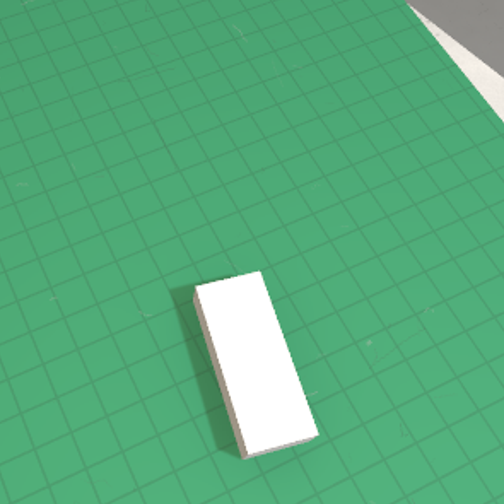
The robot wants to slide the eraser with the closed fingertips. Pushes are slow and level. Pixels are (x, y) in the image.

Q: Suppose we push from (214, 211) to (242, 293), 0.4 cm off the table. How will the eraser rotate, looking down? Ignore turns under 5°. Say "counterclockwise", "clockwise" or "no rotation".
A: no rotation
